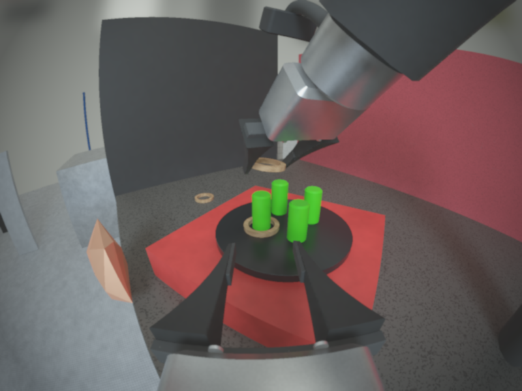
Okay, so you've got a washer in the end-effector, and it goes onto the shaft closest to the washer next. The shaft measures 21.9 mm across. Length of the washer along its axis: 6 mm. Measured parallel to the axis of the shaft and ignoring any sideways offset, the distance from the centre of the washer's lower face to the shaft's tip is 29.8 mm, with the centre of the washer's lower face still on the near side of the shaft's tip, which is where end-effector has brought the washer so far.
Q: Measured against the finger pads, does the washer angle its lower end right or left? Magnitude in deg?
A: Hard to tell from this view: probably between 31 degrees left and 20 degrees right. I'd look again from closer, or from another side.
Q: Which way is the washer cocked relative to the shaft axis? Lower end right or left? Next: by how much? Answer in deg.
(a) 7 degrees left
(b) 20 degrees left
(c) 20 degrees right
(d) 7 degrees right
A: a
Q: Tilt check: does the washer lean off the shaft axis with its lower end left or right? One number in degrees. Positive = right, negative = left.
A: -7
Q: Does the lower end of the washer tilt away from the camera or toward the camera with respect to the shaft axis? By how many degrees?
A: Toward, 2 degrees
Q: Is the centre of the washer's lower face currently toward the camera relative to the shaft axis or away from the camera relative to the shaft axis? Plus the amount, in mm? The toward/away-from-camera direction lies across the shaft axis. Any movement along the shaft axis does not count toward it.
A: Hard to tell from this view: somewhere between 4.0 mm away and 16.0 mm away. I'd look again from closer, or from another side.
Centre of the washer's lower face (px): [266, 166]
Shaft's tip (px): [261, 193]
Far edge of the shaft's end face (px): [261, 190]
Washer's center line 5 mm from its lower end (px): [266, 162]
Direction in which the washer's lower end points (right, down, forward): [-0.12, 0.93, 0.36]
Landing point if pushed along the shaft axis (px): [265, 191]
